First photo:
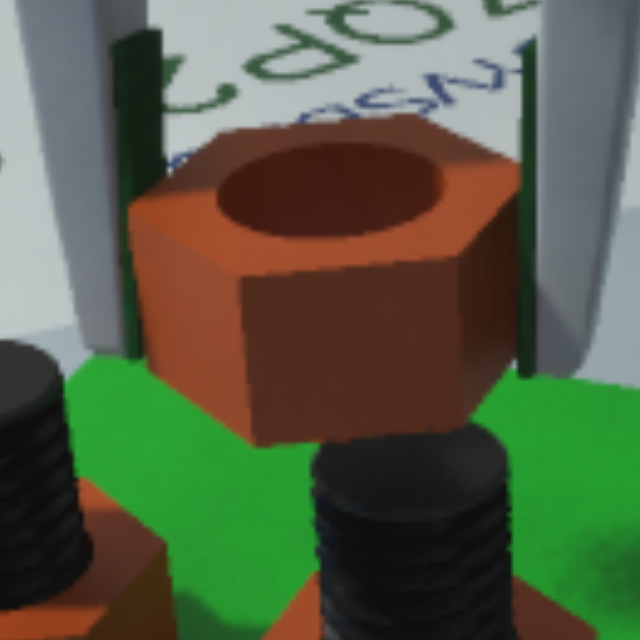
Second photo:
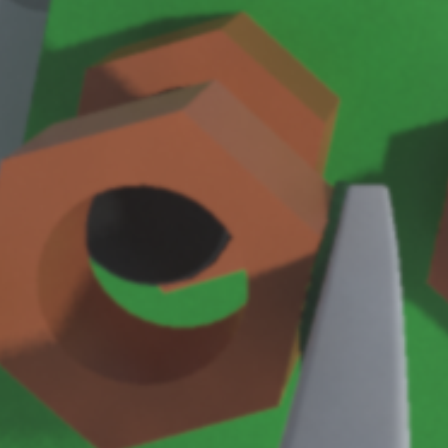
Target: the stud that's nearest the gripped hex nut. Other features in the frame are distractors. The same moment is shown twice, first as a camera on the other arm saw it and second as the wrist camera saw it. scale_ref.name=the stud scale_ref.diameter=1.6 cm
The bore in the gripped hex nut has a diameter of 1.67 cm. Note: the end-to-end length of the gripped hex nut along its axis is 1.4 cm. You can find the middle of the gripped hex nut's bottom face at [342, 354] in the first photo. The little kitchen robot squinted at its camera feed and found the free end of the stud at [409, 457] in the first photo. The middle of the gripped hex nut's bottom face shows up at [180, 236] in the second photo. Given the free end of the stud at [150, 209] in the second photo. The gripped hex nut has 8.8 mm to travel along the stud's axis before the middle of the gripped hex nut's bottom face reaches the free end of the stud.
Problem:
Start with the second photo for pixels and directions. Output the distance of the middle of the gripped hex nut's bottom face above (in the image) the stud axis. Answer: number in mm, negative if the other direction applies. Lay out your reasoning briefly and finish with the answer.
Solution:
Leading end at [180, 236], stud at [150, 209]
Gap along the axis ≈ 8.8 mm
Pushed straight on, it lands at [200, 209]
Its miss has a component of 0.6 px toward the bottom of the picture
Scale that way ≈ 10.25 px/mm
Offset = 0.6 / 10.25 = 0.1 mm
Final answer: -0.1

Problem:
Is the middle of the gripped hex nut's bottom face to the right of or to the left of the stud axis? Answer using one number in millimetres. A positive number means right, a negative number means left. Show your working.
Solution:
Leading end at [180, 236], stud at [150, 209]
Gap along the axis ≈ 8.8 mm
Pushed straight on, it lands at [200, 209]
Its miss has a component of 50.2 px right
Scale that way ≈ 10.65 px/mm
Offset = 50.2 / 10.65 = 4.7 mm
Final answer: 4.7
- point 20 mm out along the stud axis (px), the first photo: [397, 220]
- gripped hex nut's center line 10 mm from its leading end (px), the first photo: [334, 234]
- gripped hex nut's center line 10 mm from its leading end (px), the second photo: [153, 271]
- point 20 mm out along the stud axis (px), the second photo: [91, 276]
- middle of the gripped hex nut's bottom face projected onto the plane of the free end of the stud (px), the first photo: [349, 454]
